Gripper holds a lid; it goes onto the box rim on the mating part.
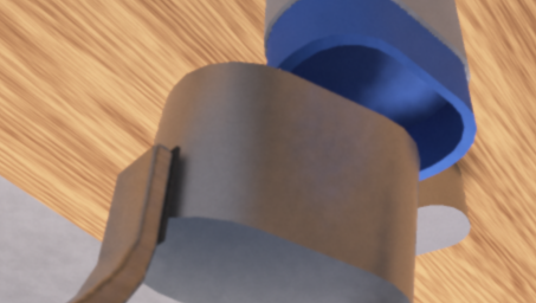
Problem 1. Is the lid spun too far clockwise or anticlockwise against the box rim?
anticlockwise
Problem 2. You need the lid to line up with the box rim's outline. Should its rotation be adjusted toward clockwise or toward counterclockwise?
It should be adjusted toward clockwise.
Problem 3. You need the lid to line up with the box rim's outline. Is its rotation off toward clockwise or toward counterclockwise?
It's off toward counterclockwise.
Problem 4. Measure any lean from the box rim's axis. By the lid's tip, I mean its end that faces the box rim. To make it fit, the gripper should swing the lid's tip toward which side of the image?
Left
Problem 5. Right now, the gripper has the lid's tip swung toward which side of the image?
Right
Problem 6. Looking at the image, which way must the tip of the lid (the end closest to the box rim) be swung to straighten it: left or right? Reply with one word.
left
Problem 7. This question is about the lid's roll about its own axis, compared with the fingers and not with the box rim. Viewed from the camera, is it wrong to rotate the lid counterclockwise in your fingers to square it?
Yes
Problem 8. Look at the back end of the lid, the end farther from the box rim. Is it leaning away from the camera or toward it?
Away
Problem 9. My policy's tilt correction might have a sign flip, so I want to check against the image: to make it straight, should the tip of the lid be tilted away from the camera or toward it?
The tip should be tilted away from the camera.
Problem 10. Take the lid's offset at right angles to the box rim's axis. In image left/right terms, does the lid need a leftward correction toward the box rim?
No
